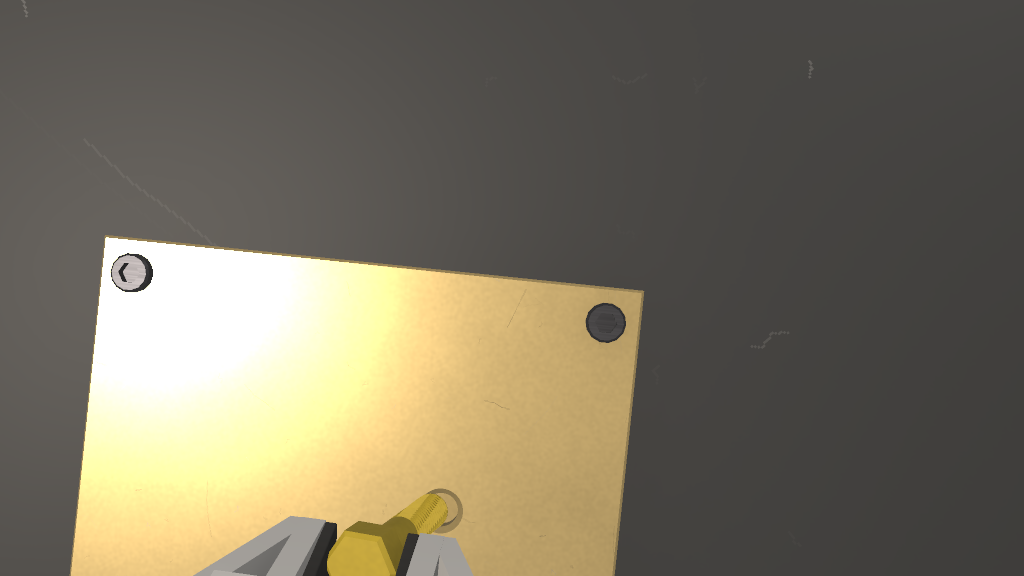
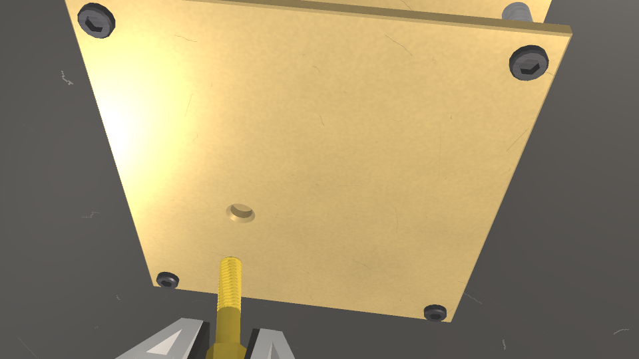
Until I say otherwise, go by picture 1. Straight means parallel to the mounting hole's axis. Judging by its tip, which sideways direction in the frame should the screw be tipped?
Left
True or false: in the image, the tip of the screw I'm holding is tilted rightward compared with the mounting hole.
True
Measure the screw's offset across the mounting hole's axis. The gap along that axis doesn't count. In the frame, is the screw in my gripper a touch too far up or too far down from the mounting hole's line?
up
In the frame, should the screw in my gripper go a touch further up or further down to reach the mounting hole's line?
down
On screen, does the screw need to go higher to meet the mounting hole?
No
